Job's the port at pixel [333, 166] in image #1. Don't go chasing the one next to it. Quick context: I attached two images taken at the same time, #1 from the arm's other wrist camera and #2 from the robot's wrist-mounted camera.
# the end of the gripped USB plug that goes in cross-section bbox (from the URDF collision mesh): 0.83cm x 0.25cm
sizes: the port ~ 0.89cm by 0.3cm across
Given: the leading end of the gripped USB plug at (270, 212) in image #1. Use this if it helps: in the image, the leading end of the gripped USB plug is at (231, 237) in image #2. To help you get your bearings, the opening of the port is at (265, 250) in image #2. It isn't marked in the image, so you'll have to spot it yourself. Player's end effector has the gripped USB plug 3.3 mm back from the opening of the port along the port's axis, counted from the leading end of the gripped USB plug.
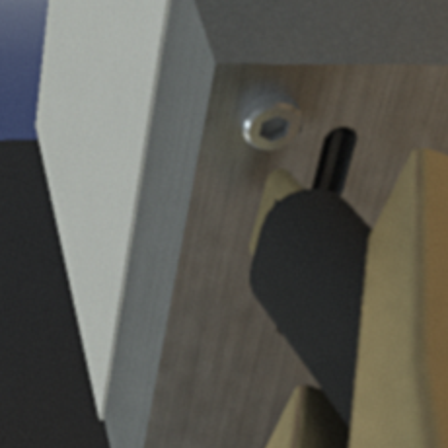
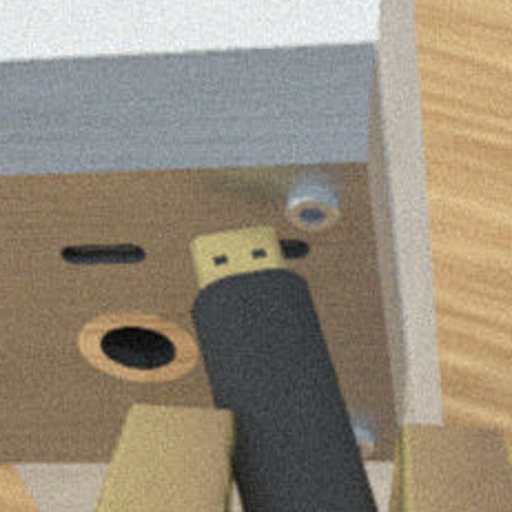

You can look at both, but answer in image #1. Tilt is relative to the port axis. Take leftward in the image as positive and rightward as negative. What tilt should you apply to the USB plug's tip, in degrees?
-11°
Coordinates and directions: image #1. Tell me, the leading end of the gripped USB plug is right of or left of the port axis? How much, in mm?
Left, 6 mm
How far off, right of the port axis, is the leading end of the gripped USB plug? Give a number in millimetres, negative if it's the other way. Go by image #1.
-6
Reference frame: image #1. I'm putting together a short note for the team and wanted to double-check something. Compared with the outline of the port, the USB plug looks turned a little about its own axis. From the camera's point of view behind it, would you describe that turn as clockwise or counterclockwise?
Clockwise
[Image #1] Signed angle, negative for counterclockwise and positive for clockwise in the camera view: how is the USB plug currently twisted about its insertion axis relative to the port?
10°
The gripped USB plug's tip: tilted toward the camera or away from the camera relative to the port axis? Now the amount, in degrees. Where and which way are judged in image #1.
Away, 14 degrees
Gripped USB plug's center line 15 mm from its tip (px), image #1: (336, 293)
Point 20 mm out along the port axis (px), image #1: (397, 334)
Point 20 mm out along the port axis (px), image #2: (248, 420)
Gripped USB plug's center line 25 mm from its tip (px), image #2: (296, 463)
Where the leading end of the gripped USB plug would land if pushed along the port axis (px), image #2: (234, 210)
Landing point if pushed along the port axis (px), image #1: (261, 186)
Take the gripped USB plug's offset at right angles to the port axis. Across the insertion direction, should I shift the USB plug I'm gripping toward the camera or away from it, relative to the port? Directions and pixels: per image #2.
I should shift it away from the camera.
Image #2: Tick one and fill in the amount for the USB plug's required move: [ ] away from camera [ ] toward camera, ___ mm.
Away from camera, 5 mm
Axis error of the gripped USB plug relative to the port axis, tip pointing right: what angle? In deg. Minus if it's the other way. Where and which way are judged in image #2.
-18
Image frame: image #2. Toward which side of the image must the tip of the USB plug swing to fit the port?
Right
